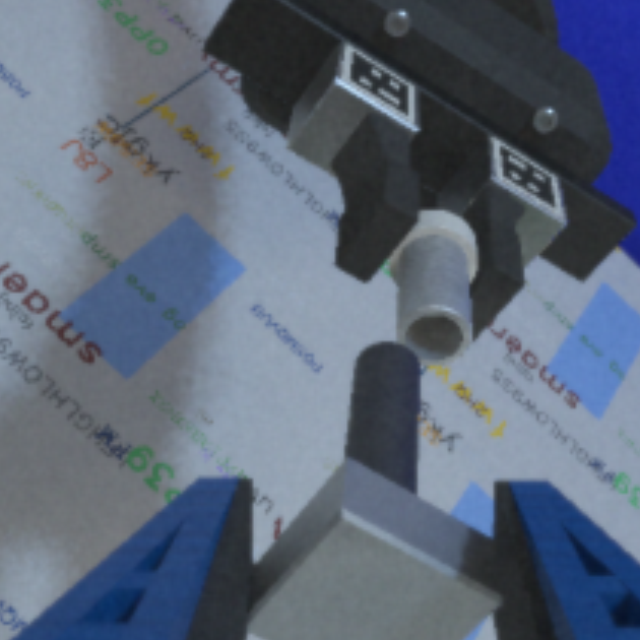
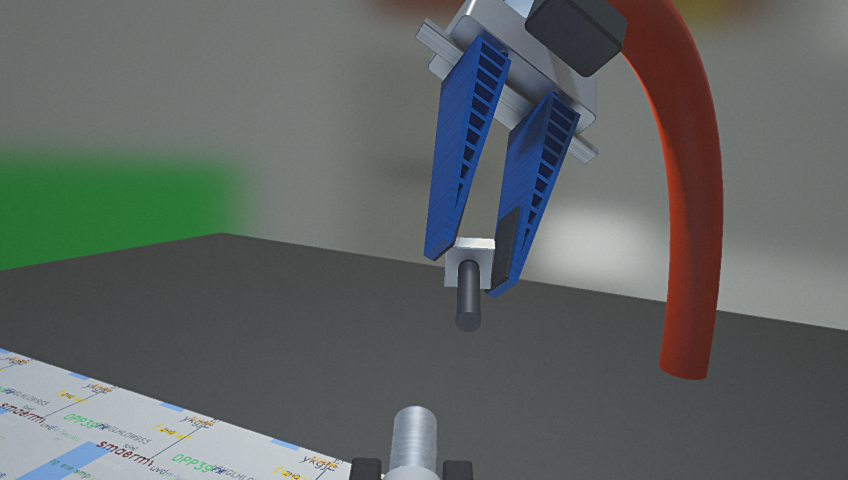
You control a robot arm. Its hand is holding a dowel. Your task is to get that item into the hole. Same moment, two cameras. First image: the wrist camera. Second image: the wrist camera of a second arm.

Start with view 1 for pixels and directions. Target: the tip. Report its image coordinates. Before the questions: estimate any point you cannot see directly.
(387, 369)
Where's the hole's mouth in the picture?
(434, 338)
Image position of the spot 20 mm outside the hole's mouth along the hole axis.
(435, 428)
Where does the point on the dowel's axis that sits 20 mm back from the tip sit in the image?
(379, 478)
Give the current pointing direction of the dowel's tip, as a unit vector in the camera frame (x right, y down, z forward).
[0.05, -0.51, 0.86]
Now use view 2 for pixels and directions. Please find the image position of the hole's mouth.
(415, 420)
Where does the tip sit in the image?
(468, 322)
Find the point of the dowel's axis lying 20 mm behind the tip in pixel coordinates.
(468, 286)
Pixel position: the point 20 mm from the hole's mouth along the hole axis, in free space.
(418, 369)
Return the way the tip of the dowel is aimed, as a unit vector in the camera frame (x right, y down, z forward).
[-0.07, 0.47, -0.88]
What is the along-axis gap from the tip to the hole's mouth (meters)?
0.0296
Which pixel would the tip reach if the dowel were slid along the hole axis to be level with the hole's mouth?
(474, 391)
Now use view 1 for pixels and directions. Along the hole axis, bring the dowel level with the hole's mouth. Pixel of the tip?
(392, 235)
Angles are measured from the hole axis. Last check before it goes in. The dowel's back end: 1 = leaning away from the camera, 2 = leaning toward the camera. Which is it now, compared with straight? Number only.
2
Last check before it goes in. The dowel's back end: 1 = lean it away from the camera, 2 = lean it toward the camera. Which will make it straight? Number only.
1
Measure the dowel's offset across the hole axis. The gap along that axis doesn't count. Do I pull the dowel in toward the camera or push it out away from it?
Push it out away from the camera, 17.4 mm.
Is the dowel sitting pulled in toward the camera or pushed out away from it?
Pulled in toward the camera, 17.4 mm.
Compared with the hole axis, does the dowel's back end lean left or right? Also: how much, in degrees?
1° left
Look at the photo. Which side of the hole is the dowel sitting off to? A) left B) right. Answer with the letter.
A
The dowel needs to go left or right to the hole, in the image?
Right
